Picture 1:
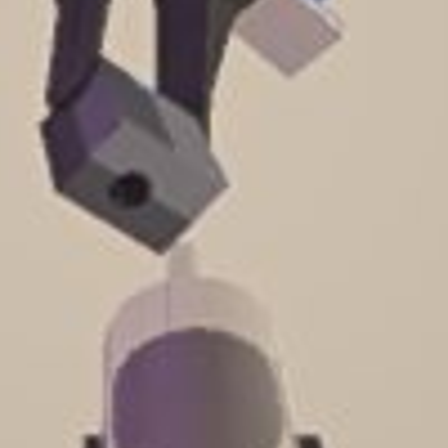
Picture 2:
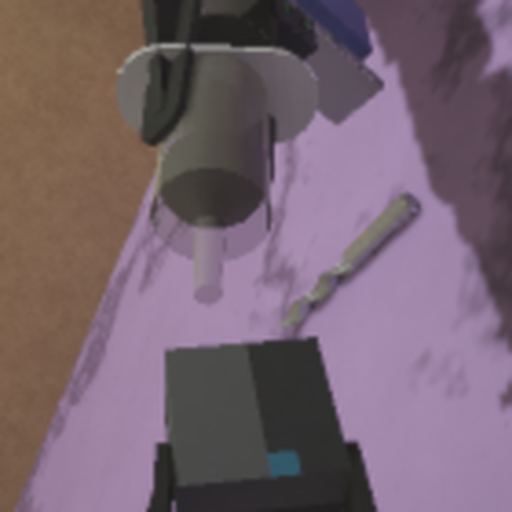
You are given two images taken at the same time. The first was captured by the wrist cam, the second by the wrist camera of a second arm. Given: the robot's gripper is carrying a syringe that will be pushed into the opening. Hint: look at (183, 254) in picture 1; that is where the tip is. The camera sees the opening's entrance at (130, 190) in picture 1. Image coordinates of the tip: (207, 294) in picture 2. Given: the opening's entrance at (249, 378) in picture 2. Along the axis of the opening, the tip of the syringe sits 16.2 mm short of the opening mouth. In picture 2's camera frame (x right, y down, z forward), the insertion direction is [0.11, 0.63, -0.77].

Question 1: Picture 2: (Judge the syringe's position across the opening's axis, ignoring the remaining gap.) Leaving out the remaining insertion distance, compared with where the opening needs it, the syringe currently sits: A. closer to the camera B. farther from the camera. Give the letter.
A

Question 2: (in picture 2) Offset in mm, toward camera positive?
2.7 mm

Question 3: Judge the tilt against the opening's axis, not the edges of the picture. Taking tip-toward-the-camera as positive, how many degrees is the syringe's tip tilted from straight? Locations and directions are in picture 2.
8 degrees

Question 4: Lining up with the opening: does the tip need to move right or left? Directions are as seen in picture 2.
right

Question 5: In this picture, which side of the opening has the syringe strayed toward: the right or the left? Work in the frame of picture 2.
It has strayed toward the left.

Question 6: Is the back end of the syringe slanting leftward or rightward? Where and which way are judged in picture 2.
It slants rightward.

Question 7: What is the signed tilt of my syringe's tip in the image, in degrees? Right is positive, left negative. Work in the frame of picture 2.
-8°
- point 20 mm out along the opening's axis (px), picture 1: (157, 264)
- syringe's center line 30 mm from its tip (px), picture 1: (195, 393)
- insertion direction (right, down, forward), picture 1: [-0.20, -0.44, 0.88]
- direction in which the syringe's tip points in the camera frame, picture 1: [-0.01, -0.42, 0.91]
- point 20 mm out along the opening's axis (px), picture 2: (231, 283)
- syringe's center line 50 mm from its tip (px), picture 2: (215, 133)
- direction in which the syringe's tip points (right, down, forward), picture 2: [-0.04, 0.54, -0.84]
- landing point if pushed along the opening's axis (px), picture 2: (219, 373)
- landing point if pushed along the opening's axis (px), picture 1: (160, 195)
